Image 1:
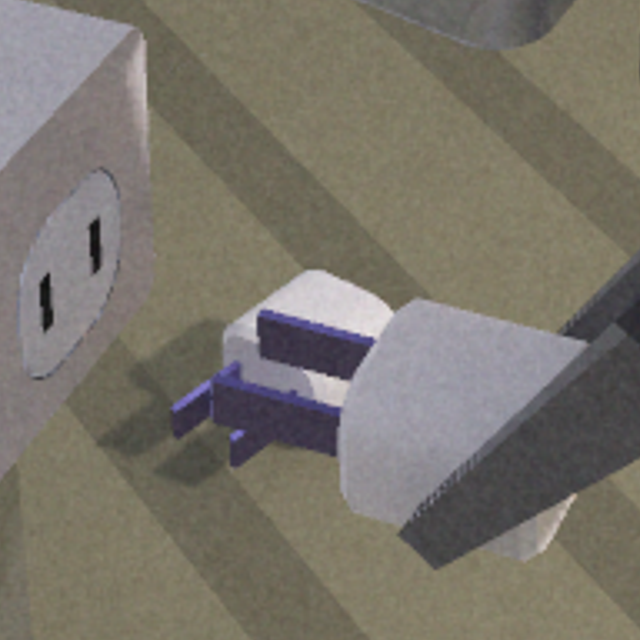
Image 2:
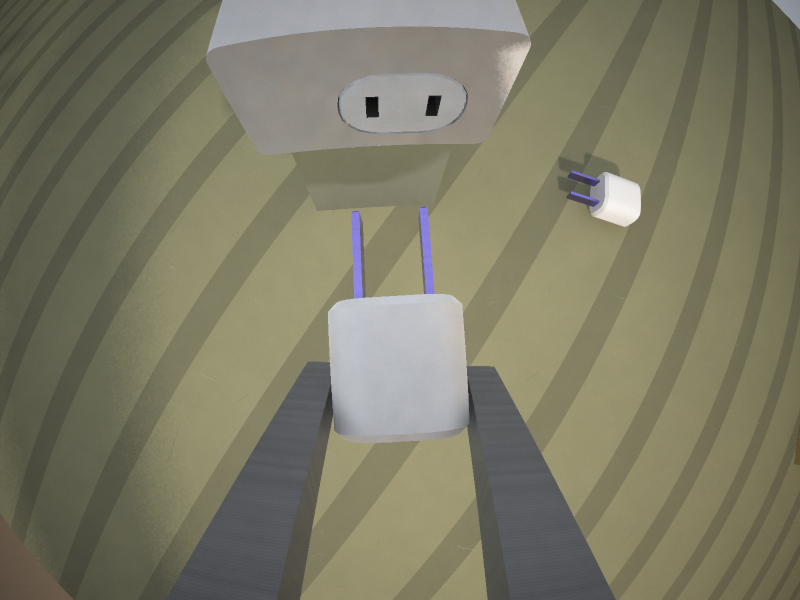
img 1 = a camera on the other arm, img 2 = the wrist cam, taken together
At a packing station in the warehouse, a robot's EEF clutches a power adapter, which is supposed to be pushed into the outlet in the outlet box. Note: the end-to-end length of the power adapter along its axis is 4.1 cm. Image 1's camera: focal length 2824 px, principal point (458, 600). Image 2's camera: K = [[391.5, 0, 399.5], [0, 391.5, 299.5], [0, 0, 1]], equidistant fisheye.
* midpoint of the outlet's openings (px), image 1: (71, 274)
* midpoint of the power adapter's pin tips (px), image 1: (235, 364)
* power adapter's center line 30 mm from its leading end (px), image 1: (477, 430)
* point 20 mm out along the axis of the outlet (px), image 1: (225, 314)
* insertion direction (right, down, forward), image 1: [-0.93, -0.26, 0.25]
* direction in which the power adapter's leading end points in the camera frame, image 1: [-0.93, -0.27, 0.25]
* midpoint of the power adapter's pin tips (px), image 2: (389, 213)
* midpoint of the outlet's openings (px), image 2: (402, 106)
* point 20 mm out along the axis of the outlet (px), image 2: (410, 191)
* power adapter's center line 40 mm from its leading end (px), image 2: (402, 425)
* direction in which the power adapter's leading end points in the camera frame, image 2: [-0.06, -0.99, 0.14]
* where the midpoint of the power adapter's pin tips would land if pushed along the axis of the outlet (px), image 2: (383, 116)
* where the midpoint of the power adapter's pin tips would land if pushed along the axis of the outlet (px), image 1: (57, 316)
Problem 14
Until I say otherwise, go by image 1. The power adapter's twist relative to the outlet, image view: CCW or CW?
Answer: CCW
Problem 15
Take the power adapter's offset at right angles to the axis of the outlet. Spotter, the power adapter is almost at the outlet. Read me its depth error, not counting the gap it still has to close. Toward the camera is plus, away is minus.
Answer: +0.8 mm
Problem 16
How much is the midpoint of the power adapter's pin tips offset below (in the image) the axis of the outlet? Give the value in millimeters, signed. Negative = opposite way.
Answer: 5.3
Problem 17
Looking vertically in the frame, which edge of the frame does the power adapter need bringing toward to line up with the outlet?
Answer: The top edge
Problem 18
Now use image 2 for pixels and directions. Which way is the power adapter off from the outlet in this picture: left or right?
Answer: left
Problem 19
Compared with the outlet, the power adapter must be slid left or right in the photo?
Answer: Right
